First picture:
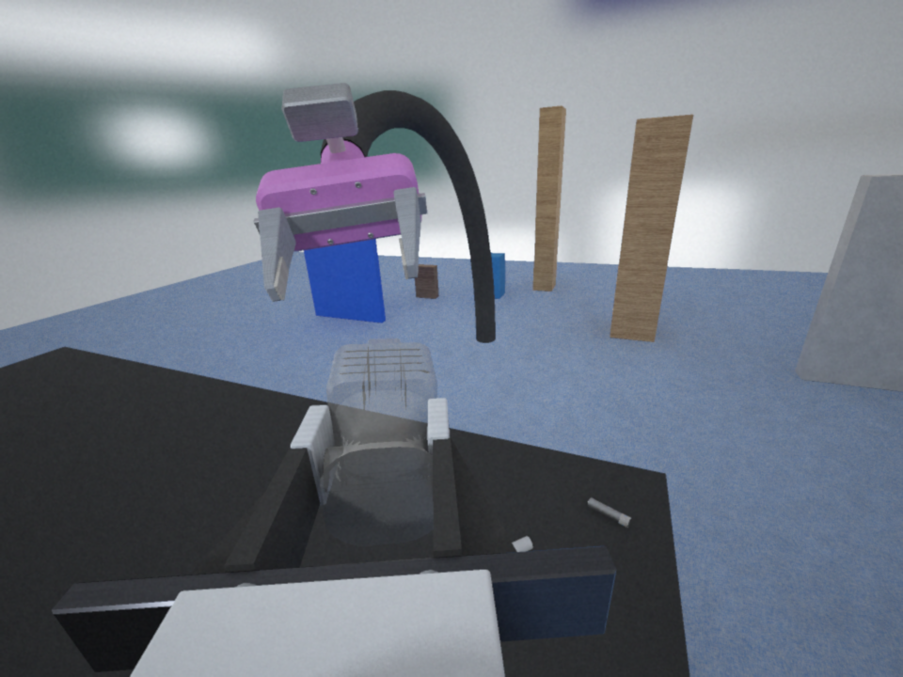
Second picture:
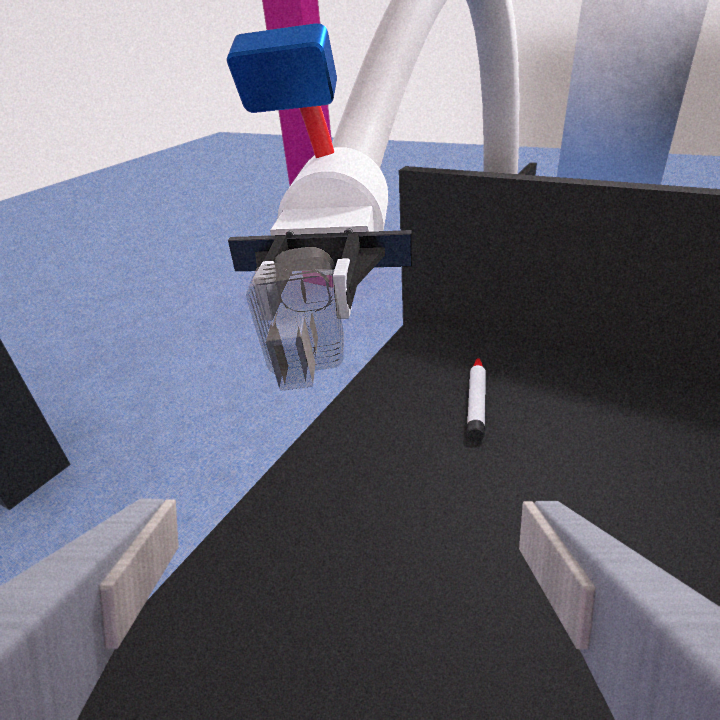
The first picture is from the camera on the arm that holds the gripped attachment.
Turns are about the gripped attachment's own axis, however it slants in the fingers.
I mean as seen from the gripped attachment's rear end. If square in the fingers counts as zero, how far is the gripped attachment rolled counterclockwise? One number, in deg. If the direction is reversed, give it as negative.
-5
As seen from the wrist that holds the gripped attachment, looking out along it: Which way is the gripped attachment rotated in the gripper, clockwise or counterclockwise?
clockwise
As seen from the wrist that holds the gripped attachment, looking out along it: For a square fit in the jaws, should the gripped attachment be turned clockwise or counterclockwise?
counterclockwise
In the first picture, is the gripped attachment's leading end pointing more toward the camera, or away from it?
away
